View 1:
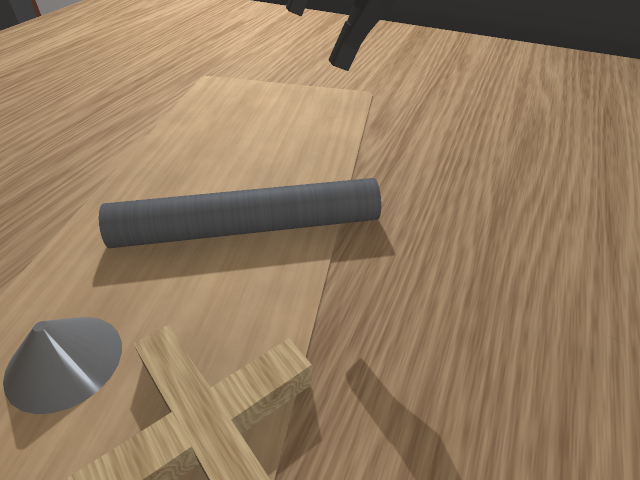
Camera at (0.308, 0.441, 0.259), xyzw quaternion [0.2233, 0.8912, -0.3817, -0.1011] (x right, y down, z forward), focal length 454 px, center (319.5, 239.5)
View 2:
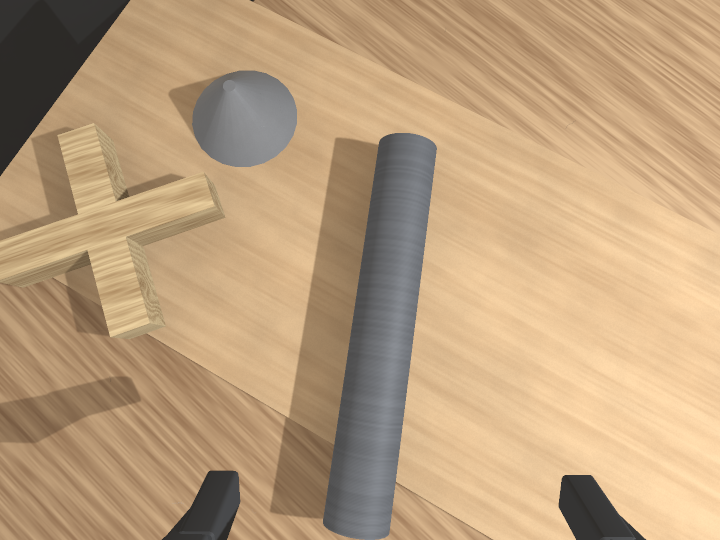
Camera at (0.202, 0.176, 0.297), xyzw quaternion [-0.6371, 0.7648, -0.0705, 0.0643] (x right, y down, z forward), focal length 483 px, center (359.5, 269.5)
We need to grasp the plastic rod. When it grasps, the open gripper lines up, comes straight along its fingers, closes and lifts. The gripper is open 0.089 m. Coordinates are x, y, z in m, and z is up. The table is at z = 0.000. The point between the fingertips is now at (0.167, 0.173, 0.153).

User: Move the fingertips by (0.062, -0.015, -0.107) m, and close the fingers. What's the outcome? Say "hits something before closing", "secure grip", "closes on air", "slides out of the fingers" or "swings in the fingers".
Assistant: closes on air

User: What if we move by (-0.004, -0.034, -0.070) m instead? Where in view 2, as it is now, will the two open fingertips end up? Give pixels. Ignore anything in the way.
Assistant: (362, 440) and (573, 442)

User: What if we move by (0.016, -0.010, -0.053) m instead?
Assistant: (293, 405) and (519, 407)

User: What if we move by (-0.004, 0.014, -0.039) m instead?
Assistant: (230, 479) and (481, 482)

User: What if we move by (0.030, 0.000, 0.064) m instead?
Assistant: (115, 391) and (669, 397)

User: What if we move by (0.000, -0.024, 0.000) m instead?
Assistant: (324, 471) and (642, 474)
